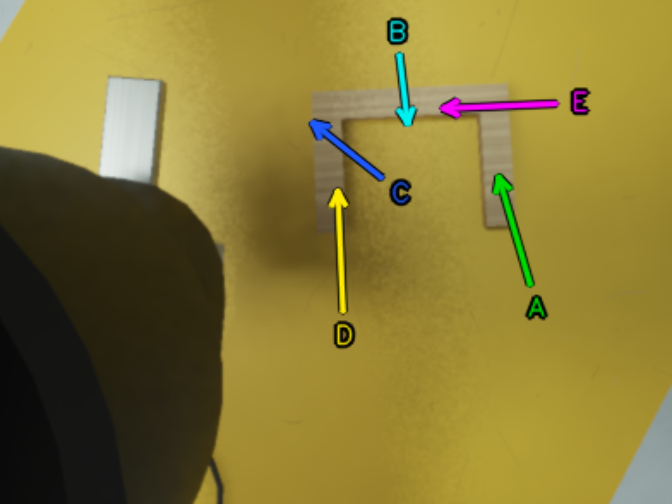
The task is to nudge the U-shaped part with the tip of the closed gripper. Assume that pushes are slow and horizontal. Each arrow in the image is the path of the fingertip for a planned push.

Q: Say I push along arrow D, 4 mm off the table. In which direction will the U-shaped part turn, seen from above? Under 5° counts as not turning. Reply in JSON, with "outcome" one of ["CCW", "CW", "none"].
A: {"outcome": "CW"}
